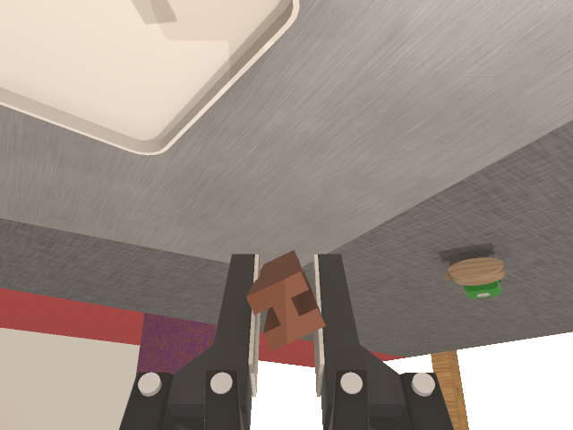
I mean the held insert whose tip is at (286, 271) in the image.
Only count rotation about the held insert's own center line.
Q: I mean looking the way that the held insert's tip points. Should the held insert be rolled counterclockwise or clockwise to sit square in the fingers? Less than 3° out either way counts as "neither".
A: clockwise
